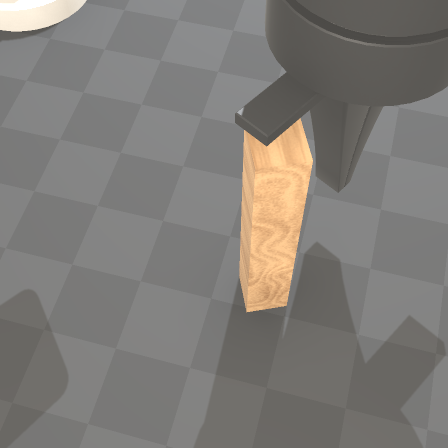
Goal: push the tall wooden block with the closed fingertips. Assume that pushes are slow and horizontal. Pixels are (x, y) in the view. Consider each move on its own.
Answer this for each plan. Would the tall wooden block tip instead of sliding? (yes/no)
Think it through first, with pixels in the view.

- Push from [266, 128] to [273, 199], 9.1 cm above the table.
Center of mass: [268, 229]
The push is 9.1 cm up, and the edge of the base is 1.0 cm past the center of mass.
Tipping takes table friction over about 0.1, and most tables have more.
Answer: yes

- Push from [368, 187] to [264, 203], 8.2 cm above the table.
Center of mass: [268, 229]
The push is 8.2 cm up, and the edge of the base is 1.0 cm past the center of mass.
Tipping takes table friction over about 0.1, and most tables have more.
Answer: yes
